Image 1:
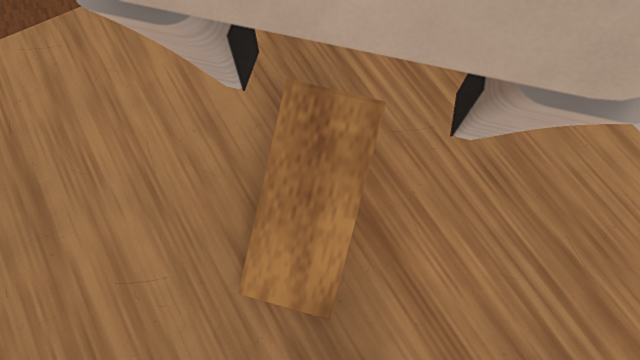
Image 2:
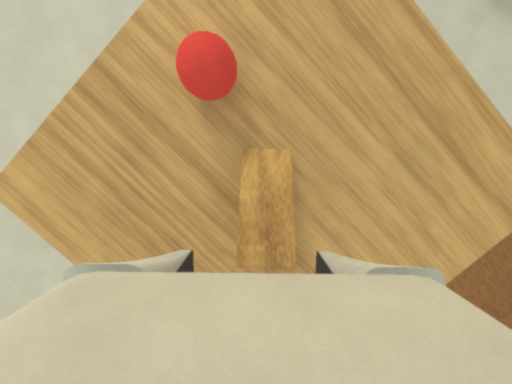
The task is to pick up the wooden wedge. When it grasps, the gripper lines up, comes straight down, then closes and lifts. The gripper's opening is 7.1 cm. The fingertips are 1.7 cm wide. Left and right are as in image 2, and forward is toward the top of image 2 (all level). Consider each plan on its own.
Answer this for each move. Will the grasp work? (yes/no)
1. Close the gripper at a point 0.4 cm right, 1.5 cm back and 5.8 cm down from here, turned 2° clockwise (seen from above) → yes
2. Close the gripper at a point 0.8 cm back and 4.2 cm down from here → yes
